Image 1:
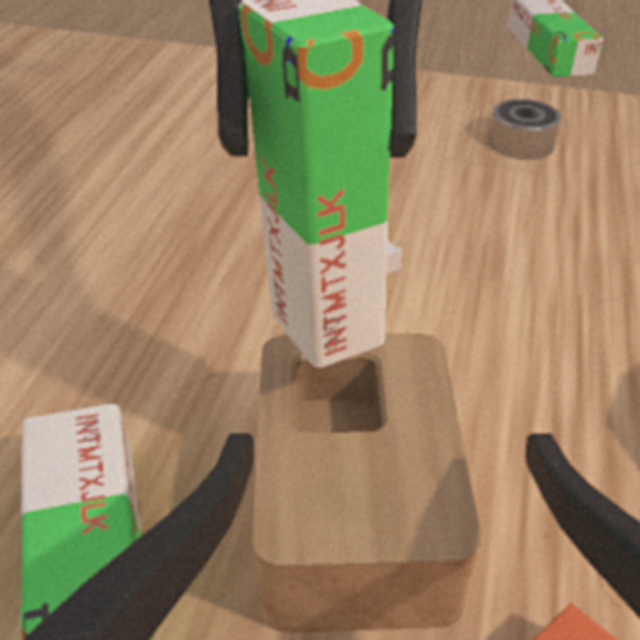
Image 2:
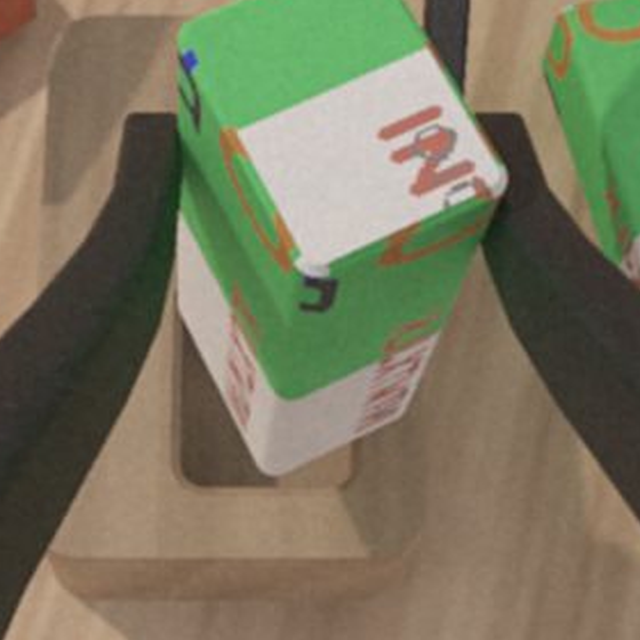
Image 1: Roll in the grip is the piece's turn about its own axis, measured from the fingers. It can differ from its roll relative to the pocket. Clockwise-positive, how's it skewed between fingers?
-27°
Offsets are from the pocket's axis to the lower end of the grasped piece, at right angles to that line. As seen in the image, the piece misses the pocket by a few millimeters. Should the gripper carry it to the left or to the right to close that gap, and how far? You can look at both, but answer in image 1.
To the right, 2.7 mm
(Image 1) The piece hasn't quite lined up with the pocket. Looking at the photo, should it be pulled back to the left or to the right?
It should be pulled back to the right.
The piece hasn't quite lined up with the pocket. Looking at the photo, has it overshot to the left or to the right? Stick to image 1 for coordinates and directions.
It has overshot to the left.
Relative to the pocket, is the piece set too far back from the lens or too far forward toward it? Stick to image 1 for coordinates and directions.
Too far back from the lens, 2.3 mm.
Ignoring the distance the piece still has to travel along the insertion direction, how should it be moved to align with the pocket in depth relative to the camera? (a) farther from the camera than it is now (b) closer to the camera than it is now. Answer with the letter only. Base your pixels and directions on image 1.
b
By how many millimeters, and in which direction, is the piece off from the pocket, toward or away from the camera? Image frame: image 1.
2.3 mm away from the camera
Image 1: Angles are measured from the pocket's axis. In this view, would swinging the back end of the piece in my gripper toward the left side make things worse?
Yes
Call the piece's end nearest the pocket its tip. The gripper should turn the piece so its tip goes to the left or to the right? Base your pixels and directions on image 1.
So the tip goes to the left.
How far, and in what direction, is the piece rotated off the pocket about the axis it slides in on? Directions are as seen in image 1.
27 degrees counterclockwise
